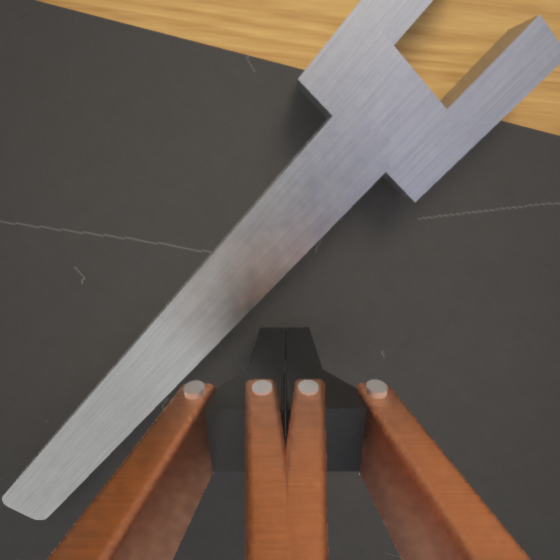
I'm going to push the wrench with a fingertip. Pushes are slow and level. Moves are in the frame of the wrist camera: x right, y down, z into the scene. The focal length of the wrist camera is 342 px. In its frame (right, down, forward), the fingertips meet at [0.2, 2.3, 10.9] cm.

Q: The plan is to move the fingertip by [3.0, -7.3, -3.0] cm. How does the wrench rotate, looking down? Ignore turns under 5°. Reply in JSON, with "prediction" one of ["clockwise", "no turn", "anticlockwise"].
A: {"prediction": "anticlockwise"}

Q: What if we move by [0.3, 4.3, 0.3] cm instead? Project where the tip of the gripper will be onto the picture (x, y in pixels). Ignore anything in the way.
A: [294, 480]
